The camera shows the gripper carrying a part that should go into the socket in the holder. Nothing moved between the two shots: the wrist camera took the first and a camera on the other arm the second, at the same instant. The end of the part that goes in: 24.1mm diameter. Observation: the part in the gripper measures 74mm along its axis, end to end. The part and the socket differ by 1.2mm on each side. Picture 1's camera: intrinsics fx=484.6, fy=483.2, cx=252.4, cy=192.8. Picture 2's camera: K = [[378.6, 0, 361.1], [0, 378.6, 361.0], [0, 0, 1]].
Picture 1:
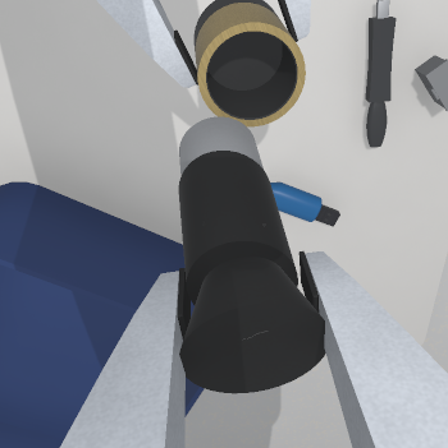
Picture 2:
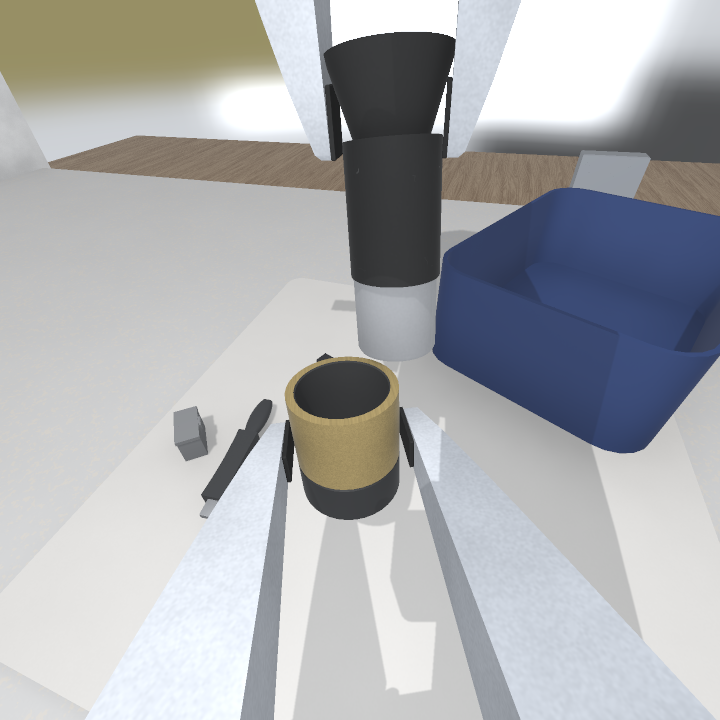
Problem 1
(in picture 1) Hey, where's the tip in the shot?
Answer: (217, 148)
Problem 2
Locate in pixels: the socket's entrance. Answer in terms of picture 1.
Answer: (252, 77)
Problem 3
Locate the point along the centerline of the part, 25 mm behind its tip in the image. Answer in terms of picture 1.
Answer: (226, 198)
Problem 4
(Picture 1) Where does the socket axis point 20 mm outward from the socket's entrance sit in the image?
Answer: (262, 105)
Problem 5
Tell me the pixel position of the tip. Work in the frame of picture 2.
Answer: (396, 345)
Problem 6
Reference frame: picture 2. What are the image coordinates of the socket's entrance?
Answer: (341, 386)
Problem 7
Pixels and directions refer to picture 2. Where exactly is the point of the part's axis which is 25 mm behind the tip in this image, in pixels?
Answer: (394, 266)
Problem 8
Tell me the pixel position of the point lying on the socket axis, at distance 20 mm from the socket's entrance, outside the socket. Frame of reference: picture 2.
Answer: (335, 323)
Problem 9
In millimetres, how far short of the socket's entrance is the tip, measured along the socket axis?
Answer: 2.3 mm
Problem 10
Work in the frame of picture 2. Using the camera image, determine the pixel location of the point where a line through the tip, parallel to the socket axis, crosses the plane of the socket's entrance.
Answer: (396, 351)
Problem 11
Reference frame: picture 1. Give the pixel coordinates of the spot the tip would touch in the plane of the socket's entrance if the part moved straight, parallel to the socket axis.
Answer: (217, 145)
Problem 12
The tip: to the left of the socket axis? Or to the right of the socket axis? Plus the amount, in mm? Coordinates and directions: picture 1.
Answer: 15.4 mm left
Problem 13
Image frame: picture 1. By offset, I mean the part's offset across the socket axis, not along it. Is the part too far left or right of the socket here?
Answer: left
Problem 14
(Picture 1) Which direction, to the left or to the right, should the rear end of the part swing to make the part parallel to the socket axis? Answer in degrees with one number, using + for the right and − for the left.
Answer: -1
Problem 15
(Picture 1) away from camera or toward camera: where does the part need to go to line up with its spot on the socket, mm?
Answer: toward camera, 19.3 mm
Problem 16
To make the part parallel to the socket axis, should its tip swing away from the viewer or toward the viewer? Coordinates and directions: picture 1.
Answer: away
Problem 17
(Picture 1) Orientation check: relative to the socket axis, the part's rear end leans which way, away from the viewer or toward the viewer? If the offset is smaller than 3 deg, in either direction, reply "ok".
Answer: away
